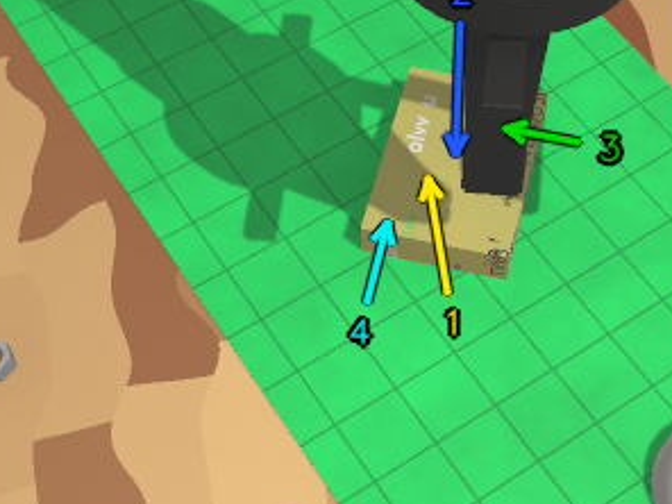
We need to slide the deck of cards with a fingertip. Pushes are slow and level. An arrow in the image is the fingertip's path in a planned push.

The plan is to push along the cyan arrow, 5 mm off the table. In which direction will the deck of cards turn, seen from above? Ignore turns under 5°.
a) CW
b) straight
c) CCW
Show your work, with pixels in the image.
The push goes from (367, 301) to (387, 223).
In the image, it goes mostly up.
The center of mass is at (457, 170). Projected to the push's height, it's at (457, 176).
The push's line passes left of the center of mass.
Pushing up, left of the center of mass, turns it clockwise.
Answer: a
